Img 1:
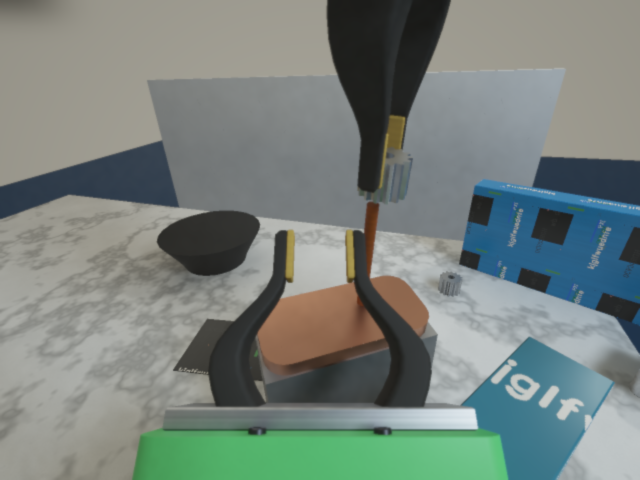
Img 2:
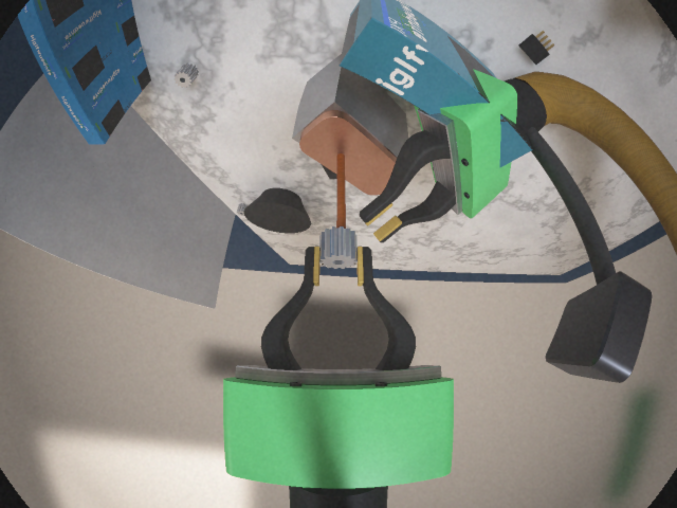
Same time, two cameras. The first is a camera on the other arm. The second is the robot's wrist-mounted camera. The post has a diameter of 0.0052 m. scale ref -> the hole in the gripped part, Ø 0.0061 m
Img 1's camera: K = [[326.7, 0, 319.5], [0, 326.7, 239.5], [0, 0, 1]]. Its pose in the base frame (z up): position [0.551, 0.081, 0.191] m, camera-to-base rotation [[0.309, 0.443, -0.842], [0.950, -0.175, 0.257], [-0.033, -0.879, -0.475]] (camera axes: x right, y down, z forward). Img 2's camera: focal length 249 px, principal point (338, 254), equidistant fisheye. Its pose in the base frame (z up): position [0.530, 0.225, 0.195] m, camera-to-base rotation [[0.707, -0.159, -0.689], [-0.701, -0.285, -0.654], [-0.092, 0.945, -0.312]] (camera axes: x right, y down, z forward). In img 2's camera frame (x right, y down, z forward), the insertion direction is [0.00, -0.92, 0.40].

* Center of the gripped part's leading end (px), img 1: (381, 192)
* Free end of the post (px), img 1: (373, 204)
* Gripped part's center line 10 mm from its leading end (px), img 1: (384, 169)
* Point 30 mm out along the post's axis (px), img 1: (381, 130)
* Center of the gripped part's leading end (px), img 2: (338, 235)
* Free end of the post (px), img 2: (341, 229)
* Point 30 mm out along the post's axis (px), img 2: (341, 281)
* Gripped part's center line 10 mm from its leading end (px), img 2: (338, 252)
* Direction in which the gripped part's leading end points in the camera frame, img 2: [0.00, -0.92, 0.40]
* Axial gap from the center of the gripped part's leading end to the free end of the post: 5 mm
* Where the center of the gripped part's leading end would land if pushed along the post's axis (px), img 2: (338, 226)
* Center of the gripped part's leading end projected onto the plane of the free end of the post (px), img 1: (380, 204)
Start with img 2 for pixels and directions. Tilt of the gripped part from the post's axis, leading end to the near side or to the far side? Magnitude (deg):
0°
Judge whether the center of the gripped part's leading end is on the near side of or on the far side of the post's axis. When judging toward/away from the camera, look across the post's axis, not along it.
Near side
